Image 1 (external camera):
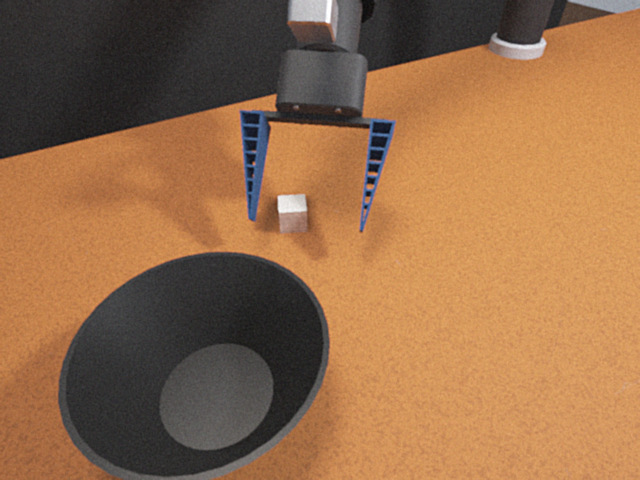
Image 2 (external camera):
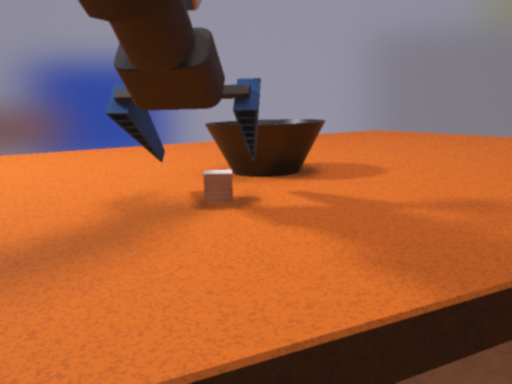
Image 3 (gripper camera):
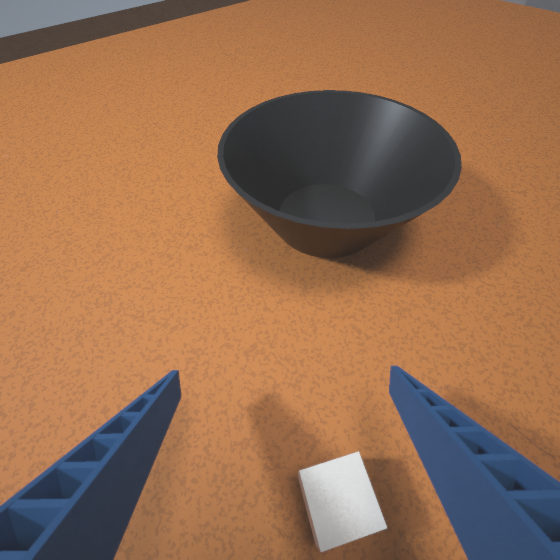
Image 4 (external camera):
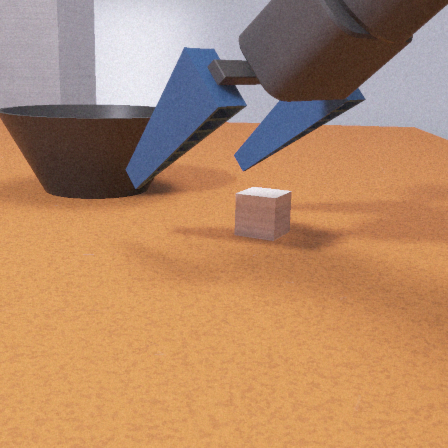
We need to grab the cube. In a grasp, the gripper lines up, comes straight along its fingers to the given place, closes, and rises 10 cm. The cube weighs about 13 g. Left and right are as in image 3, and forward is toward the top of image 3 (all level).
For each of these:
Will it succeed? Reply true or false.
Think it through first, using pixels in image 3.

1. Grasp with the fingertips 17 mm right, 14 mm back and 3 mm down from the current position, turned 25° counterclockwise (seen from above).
Open fingertips: (223, 476) and (415, 371)
Their height above the table: 32 mm
Way in: clear.
Between the pads: nothing. They close 6 mm to the side of it.
Answer: false
